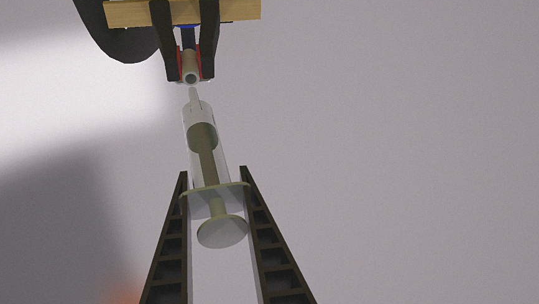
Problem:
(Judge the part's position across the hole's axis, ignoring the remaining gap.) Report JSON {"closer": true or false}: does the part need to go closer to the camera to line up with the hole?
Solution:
{"closer": false}
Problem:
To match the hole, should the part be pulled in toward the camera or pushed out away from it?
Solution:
Pushed out
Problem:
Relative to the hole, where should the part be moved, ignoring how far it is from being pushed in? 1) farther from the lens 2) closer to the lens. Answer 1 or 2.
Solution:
1
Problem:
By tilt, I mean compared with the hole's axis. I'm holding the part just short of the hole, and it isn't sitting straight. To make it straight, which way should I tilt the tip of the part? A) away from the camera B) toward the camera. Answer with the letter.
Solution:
A
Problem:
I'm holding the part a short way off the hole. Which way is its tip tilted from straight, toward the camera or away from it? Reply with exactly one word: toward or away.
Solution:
toward
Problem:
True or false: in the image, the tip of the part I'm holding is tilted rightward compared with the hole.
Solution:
False
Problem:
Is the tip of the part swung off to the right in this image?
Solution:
No.
